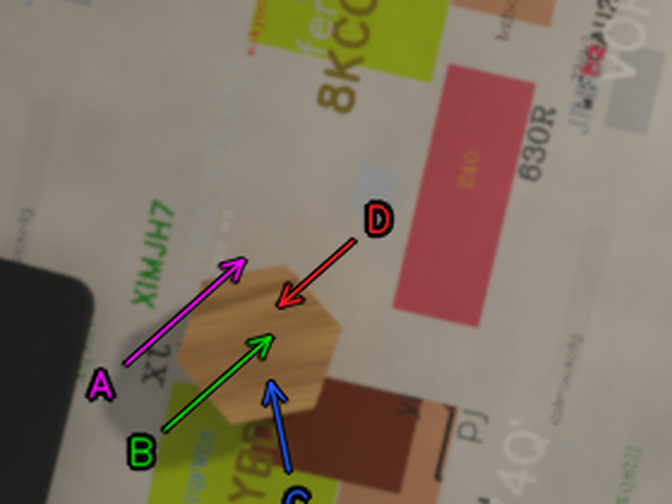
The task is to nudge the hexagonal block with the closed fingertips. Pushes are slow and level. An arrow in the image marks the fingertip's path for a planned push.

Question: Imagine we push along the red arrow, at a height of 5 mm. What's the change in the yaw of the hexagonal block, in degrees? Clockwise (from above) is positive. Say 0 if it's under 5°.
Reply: -29
